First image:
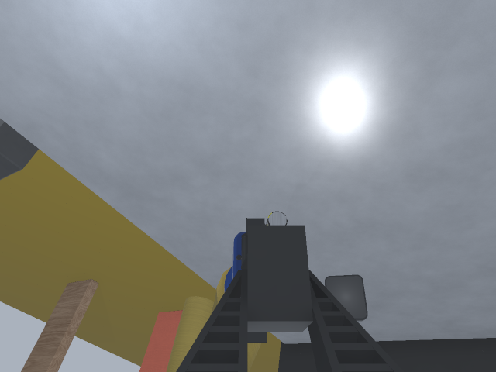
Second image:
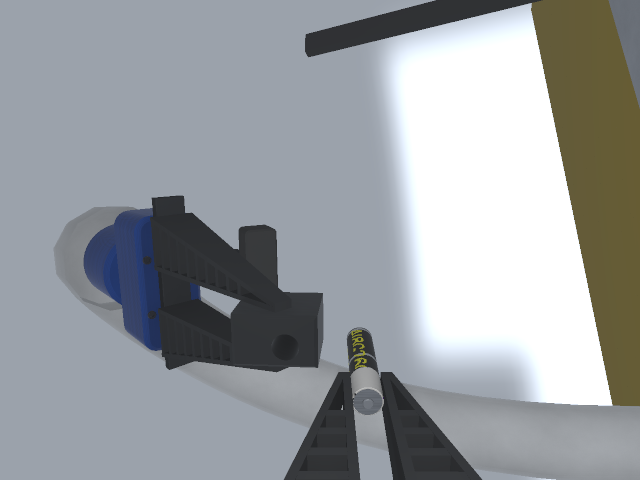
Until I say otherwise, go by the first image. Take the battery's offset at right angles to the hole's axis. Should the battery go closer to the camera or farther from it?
Closer
